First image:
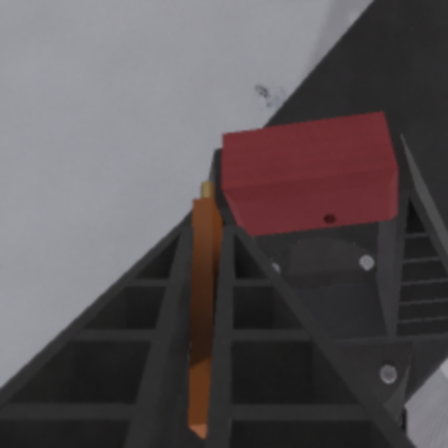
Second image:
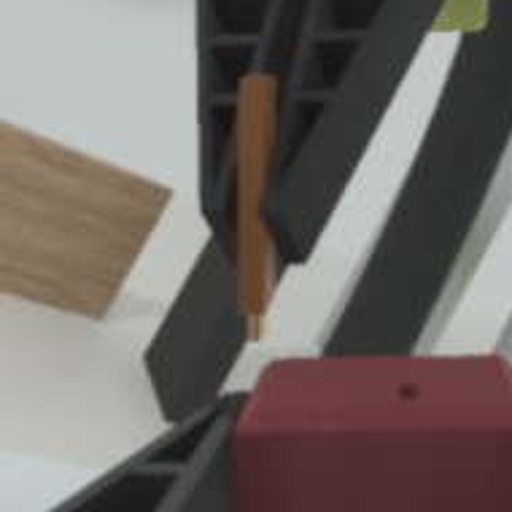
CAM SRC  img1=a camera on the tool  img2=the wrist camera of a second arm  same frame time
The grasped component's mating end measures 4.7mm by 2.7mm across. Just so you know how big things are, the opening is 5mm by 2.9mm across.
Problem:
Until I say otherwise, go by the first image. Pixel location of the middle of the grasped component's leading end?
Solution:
(207, 186)
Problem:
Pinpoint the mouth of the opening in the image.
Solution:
(330, 219)
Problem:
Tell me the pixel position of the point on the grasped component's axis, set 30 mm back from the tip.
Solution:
(208, 354)
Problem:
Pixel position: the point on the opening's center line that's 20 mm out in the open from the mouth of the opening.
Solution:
(344, 316)
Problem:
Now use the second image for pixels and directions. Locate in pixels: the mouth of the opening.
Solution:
(409, 391)
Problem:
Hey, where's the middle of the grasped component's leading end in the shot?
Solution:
(257, 337)
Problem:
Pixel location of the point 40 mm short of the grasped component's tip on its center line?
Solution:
(258, 78)
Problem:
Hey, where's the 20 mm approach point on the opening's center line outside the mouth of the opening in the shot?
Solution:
(409, 237)
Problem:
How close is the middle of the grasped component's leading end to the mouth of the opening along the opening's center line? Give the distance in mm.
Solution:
0.2 mm
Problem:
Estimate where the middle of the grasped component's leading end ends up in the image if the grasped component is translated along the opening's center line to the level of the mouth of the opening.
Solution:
(257, 338)
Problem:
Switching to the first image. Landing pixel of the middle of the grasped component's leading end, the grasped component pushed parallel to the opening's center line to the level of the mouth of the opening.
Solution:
(207, 185)
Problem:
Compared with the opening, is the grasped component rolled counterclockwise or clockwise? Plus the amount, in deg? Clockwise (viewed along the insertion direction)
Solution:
Can't tell exactly from this view: probably between 30° clockwise and 10° counterclockwise. I'd look again from closer, or from another side.
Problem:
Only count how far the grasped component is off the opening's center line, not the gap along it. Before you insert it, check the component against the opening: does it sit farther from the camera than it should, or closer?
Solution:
Closer
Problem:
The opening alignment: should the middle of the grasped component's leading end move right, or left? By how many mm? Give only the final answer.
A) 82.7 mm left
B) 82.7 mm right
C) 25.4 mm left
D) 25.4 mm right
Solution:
D
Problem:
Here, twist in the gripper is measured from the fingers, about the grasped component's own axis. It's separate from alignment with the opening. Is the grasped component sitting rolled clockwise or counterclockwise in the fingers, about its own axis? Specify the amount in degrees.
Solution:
Hard to tell from this view: somewhere between 13° clockwise and 27° counterclockwise. A closer look or another angle would help.
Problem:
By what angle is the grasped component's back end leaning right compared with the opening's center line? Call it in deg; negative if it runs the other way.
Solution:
0
